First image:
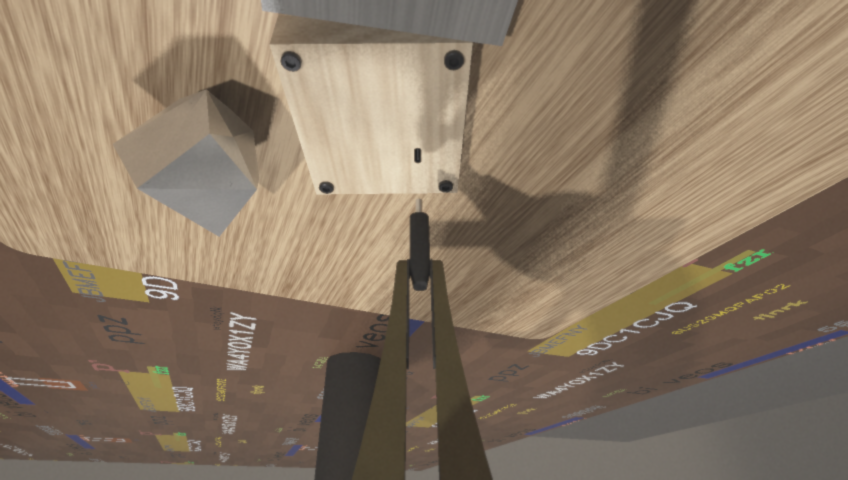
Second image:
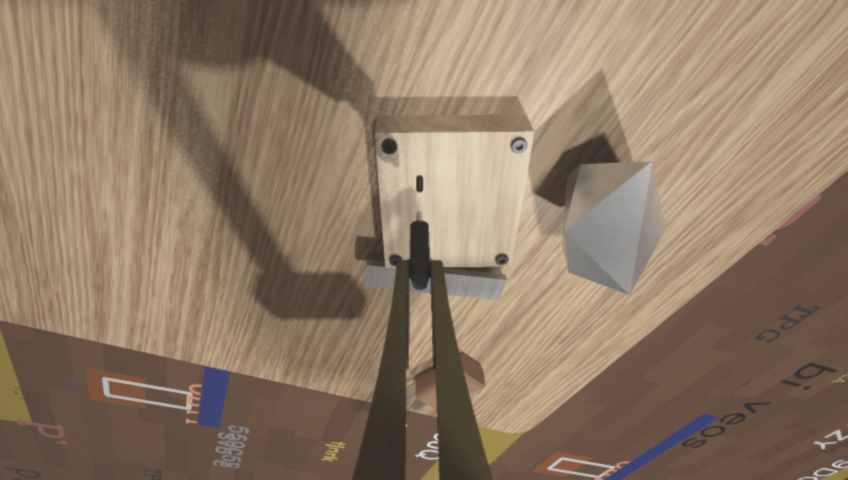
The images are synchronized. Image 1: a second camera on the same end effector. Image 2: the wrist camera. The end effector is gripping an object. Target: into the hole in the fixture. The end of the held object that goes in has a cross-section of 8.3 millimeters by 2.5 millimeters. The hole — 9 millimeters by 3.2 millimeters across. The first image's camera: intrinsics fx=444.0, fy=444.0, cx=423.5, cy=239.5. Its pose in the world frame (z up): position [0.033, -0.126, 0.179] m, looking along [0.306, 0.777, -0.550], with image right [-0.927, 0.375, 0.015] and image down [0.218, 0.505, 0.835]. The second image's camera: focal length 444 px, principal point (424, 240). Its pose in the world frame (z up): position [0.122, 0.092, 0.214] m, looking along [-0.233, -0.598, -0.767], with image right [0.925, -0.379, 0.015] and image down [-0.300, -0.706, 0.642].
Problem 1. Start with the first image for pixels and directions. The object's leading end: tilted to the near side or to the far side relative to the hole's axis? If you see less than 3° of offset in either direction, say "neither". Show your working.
If it were straight, the object would be seen about 52° from end-on
It's seen about 52° from end-on
Its tail end leans 52 - 52 = 0°
=> neither
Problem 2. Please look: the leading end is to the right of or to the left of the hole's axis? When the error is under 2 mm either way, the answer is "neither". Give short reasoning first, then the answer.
Leading end at (419, 204), hole at (417, 155)
Gap along the axis ≈ 25.1 mm
Pushed straight in, it lands at (418, 155)
Its miss has a component of 0.7 px right
Scale that way ≈ 2.48 px/mm
Offset = 0.7 / 2.48 = 0.3 mm
=> neither
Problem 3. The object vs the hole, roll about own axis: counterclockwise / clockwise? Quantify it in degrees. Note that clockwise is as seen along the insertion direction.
0°
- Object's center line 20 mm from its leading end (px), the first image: (419, 250)
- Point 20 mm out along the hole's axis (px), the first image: (418, 194)
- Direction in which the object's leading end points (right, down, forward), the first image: [-0.02, -0.83, 0.55]
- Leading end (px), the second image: (419, 219)
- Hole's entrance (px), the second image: (419, 183)
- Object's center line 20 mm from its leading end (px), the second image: (419, 254)
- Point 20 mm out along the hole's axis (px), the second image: (420, 211)
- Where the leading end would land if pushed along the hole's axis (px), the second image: (419, 183)
